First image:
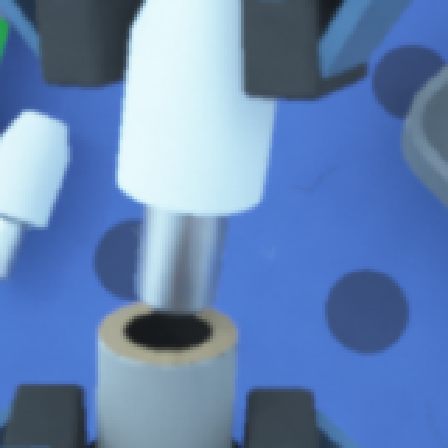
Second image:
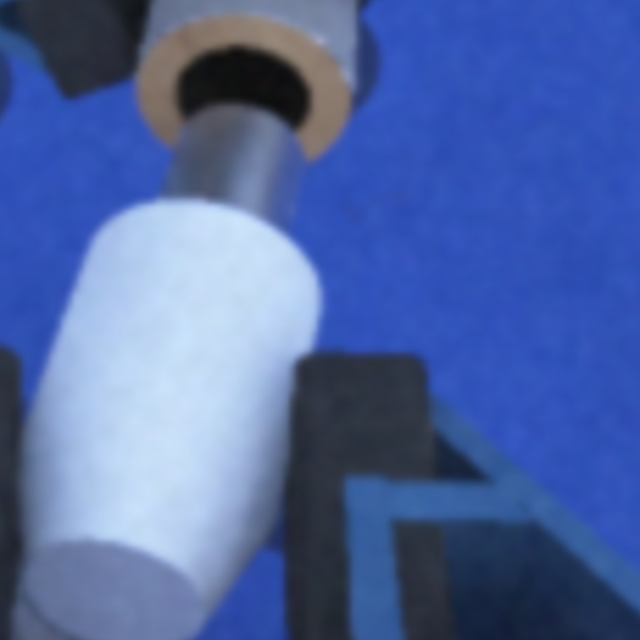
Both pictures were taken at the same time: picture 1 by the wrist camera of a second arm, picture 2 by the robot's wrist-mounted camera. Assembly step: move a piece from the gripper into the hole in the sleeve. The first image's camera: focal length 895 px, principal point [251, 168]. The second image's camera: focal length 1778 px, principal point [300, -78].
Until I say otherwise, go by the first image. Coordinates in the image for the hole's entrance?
[168, 330]
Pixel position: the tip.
[175, 302]
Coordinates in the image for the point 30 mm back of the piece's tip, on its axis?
[209, 35]
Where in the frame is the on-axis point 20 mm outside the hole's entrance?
[173, 154]
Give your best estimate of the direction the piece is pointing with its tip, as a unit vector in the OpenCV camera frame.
[-0.14, 0.93, 0.33]
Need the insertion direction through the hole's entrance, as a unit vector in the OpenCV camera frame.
[-0.05, 0.96, 0.29]
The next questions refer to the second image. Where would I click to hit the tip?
[244, 141]
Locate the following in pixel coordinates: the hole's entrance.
[243, 97]
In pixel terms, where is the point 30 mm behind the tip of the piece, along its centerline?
[143, 494]
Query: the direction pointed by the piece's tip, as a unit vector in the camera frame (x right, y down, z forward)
[0.16, -0.57, 0.80]
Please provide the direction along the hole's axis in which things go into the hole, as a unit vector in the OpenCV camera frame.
[0.07, -0.58, 0.81]
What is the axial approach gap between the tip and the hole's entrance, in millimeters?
2.5 mm
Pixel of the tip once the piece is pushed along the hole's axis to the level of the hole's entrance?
[247, 118]
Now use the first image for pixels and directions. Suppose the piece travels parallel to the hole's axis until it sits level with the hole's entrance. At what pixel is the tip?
[174, 322]
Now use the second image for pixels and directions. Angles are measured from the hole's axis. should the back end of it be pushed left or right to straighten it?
right
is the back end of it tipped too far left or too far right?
left
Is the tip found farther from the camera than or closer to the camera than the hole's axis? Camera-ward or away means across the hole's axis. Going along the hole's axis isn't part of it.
farther
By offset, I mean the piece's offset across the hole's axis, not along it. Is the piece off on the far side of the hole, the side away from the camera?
Yes
